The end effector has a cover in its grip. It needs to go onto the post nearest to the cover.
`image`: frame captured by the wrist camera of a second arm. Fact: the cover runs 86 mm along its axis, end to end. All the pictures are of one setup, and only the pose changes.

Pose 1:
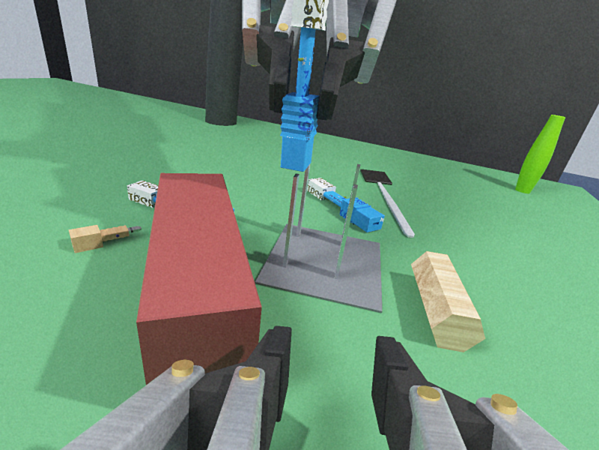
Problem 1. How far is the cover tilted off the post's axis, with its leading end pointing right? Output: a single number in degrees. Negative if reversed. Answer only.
2
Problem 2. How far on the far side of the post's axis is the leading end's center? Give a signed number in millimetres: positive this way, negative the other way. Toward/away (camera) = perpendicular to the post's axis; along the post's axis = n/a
1
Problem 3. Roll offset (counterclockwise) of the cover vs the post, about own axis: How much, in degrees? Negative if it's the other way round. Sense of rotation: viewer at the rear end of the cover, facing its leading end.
-4
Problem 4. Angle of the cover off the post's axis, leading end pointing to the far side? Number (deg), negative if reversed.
2
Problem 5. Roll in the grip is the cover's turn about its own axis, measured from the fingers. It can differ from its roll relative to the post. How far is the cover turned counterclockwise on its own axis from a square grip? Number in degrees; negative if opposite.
-12

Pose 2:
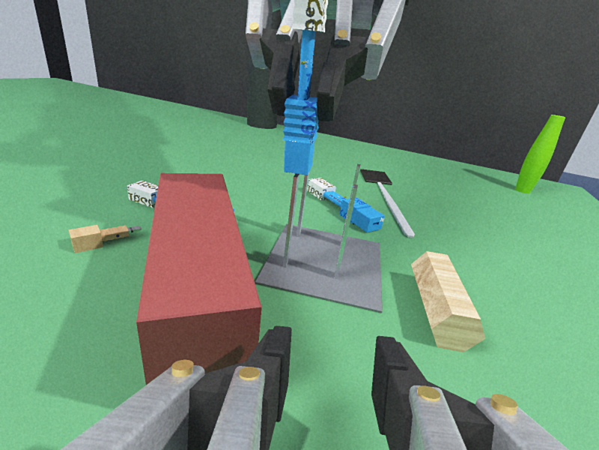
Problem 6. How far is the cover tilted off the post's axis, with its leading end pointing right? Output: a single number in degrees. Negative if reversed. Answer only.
3
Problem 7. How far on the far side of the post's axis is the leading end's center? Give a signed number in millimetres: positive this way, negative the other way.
-1
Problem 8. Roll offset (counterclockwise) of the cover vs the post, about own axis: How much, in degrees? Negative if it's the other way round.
1
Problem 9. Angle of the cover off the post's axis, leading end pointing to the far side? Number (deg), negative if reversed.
2
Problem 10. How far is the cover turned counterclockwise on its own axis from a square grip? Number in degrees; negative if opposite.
1
